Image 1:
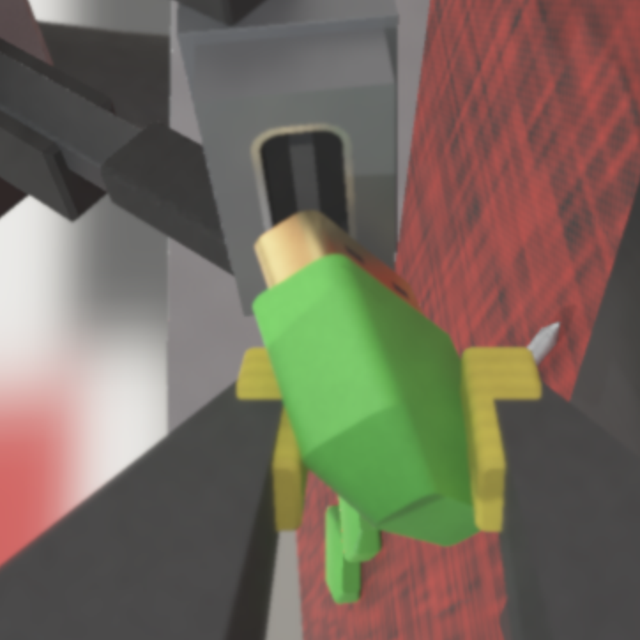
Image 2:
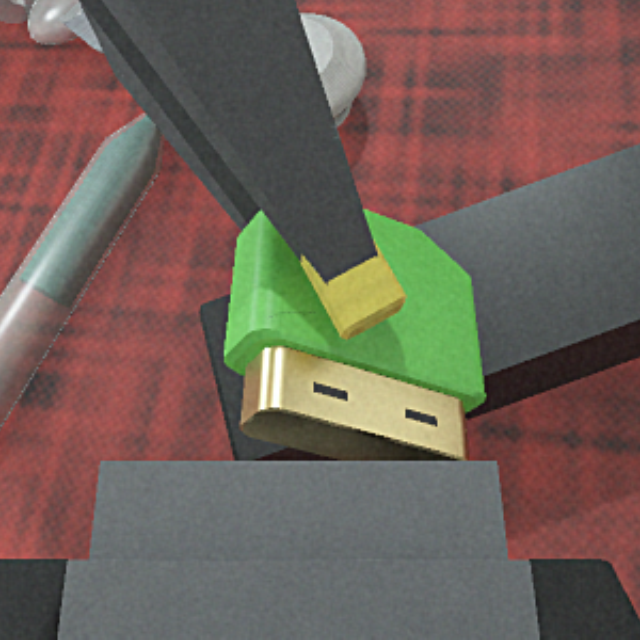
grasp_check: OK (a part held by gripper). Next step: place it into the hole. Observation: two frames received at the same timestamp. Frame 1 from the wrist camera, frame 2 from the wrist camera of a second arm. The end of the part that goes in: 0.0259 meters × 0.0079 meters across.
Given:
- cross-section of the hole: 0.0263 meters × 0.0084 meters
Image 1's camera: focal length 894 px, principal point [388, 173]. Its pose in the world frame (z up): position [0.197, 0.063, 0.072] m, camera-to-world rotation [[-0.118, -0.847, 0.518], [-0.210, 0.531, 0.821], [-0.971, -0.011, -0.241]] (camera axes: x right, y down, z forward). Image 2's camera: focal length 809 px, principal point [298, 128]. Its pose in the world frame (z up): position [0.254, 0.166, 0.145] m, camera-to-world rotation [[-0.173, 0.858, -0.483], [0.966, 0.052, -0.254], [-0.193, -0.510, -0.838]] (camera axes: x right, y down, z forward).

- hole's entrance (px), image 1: [309, 215]
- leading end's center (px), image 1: [338, 267]
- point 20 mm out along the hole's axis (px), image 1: [325, 379]
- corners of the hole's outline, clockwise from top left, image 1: [256, 135], [342, 126], [352, 280], [282, 288]
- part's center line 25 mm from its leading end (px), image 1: [422, 473]
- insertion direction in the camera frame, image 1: [-0.13, -0.74, 0.66]
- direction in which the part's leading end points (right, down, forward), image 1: [-0.35, -0.73, 0.59]
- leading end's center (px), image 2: [357, 448]
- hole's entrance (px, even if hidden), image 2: [298, 474]
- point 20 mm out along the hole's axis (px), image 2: [298, 286]
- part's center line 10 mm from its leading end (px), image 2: [357, 362]
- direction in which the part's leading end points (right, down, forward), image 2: [-0.04, 0.73, -0.68]
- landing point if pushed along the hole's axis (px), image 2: [358, 477]
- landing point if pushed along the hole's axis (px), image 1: [336, 247]

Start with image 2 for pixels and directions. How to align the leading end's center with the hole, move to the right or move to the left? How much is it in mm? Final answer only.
left, 6.2 mm

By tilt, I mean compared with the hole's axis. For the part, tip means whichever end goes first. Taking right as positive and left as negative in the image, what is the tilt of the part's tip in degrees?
-2°

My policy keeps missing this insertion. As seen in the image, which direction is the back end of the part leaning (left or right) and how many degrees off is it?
Right, 2 degrees

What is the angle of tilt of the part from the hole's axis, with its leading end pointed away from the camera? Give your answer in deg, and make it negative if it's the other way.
-13

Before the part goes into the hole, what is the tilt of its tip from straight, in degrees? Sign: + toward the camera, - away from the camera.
+13°

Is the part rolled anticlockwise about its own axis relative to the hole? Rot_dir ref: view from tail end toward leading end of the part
yes

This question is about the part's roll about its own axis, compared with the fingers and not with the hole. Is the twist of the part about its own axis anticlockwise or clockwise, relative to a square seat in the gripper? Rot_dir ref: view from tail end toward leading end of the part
anticlockwise

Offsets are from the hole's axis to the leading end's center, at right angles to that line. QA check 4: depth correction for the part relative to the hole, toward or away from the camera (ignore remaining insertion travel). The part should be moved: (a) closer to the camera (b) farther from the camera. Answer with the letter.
a

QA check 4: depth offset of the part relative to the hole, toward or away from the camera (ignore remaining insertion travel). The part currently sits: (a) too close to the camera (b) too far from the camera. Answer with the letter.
b

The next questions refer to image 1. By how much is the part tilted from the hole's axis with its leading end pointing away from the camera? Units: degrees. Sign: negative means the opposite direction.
-3

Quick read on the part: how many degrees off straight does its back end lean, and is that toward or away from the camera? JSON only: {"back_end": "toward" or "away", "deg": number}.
{"back_end": "away", "deg": 3}
